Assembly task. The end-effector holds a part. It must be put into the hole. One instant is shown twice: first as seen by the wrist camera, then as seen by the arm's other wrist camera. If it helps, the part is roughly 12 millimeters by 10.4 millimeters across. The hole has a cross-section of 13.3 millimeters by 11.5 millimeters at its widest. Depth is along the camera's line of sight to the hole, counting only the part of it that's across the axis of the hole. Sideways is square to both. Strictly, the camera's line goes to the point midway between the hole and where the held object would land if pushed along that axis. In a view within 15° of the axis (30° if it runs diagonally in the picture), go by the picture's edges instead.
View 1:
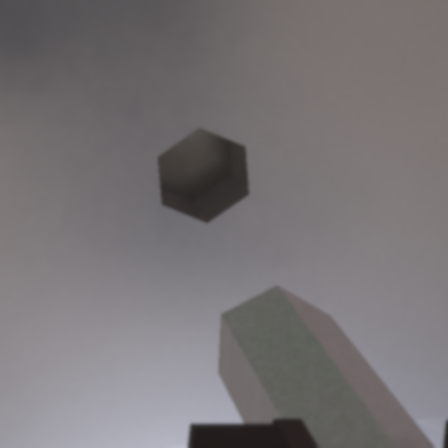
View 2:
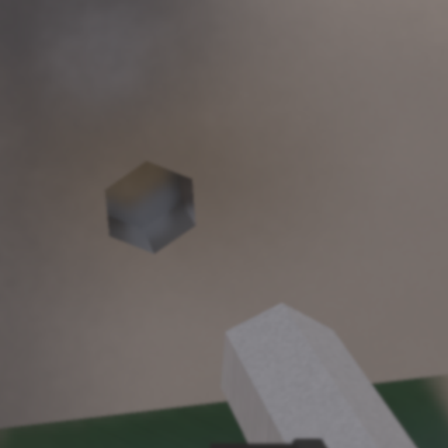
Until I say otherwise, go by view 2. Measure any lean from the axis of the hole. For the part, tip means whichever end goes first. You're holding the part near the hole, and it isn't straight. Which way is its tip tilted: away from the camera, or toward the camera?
toward
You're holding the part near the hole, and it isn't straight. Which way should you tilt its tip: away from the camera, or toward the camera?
away
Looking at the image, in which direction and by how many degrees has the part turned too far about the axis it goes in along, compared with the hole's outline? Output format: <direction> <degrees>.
clockwise 7
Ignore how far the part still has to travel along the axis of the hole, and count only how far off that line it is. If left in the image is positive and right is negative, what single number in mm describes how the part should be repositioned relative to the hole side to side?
+4.0 mm
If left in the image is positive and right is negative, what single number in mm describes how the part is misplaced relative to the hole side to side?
-4.0 mm
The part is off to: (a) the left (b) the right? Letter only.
b
